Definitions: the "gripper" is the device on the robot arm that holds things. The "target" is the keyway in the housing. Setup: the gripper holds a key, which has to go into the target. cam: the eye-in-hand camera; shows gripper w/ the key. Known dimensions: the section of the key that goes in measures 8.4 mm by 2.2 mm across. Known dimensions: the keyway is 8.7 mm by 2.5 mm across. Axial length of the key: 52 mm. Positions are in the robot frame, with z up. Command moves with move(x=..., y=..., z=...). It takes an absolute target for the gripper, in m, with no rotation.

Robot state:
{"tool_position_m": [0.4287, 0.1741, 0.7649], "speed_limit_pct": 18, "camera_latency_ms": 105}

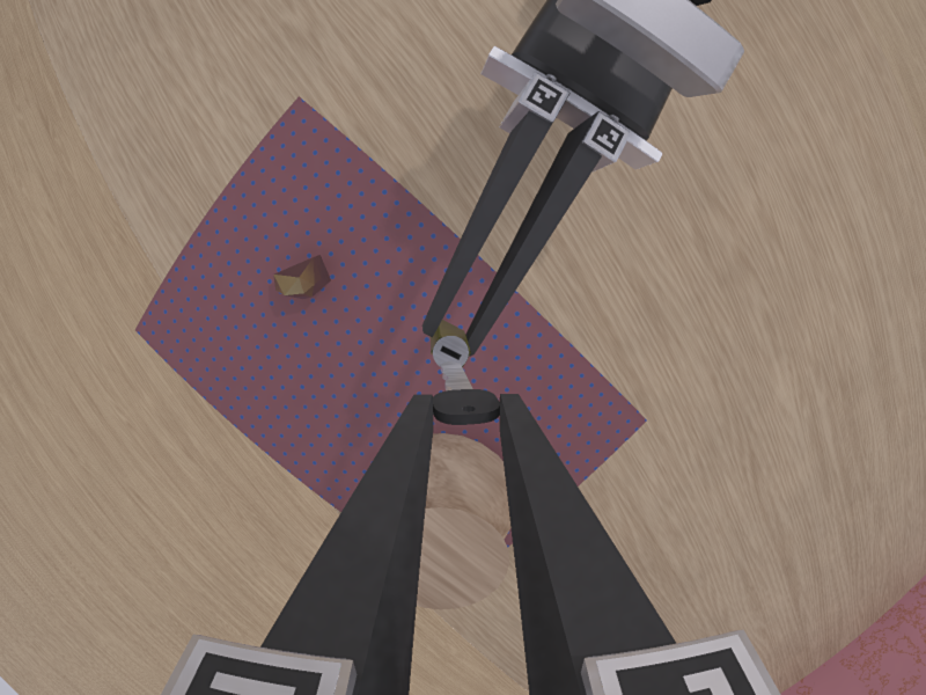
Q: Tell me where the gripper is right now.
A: [0.4287, 0.1741, 0.7649]
